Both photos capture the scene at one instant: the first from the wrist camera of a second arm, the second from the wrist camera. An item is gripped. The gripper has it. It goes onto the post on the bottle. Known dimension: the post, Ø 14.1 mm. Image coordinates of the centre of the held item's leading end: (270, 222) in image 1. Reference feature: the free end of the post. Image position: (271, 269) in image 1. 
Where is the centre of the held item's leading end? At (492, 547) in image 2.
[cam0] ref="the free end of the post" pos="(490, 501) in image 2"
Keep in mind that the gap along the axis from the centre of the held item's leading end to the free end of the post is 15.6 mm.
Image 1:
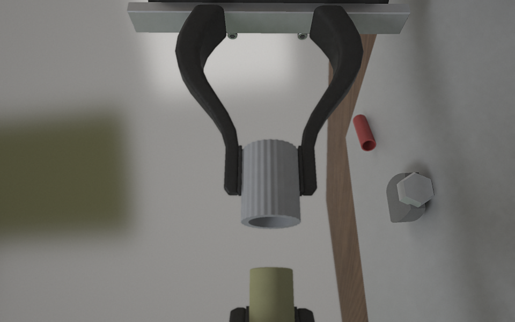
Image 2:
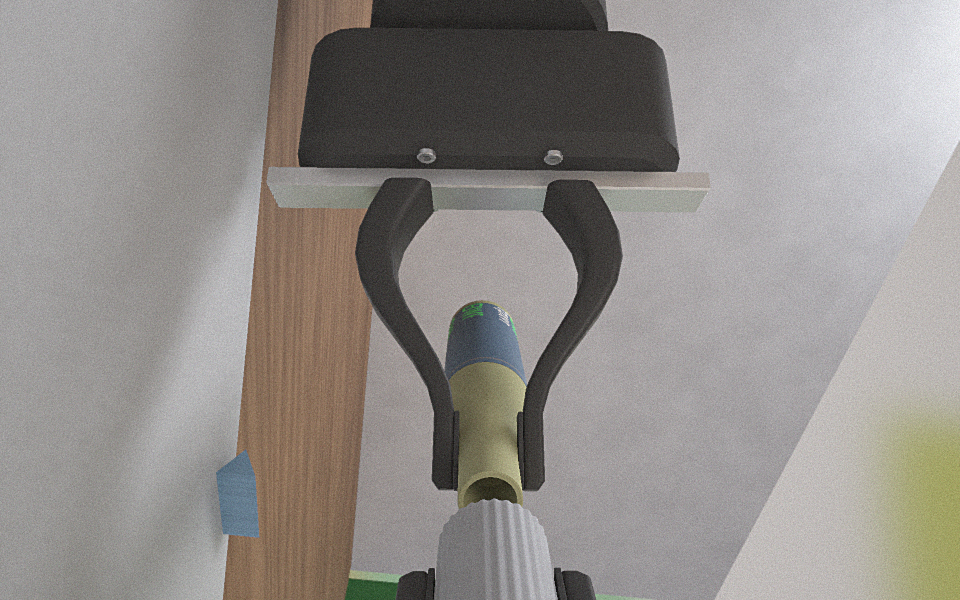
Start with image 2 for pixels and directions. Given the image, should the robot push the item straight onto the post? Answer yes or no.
Yes. It's lined up and straight, so guide it straight on.
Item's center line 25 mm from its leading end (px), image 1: (269, 156)
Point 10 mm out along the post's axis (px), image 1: (270, 238)
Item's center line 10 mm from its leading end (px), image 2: (494, 582)
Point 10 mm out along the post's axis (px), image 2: (491, 529)
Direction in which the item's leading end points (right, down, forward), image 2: [-0.01, -0.26, 0.97]
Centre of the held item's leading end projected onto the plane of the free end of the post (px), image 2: (490, 501)
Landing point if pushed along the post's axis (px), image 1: (271, 269)
